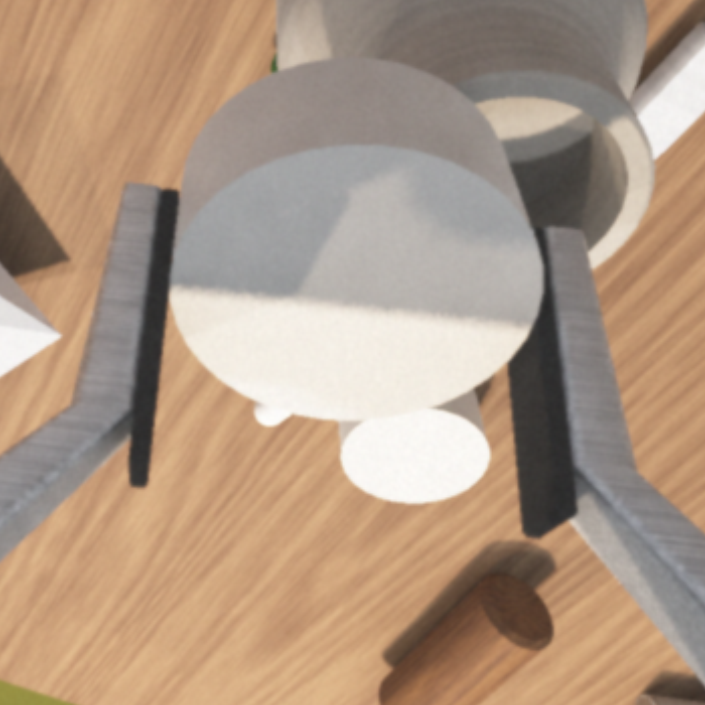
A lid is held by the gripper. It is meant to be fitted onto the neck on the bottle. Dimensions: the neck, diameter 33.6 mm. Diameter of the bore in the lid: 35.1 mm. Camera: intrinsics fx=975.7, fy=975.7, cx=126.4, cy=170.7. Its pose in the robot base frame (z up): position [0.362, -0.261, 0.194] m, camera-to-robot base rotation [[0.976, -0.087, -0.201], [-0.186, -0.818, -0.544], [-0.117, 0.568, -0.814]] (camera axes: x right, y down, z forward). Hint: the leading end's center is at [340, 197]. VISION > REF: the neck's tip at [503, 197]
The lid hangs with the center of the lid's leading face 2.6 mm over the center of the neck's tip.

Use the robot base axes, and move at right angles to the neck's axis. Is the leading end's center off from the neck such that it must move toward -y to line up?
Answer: yes
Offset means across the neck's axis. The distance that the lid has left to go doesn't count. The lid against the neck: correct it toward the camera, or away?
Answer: away
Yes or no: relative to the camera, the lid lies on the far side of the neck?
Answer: No
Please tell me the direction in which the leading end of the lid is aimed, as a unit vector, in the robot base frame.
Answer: [0.00, 0.00, -1.00]
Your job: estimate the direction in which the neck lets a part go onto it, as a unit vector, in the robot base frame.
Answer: [0.00, 0.00, -1.00]
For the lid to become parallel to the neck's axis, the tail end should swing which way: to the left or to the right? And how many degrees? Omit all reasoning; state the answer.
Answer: 0°
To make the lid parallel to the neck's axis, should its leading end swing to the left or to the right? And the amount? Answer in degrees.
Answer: 0°
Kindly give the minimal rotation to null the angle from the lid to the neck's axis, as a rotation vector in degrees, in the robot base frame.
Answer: [0, 0, 0]
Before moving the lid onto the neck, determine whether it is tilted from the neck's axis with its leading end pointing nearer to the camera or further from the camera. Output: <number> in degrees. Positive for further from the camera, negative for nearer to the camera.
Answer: 0
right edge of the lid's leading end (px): [506, 164]
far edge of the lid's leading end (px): [371, 312]
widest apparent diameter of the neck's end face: 289 px
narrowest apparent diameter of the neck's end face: 215 px
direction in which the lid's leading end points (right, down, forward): [0.12, -0.57, 0.81]
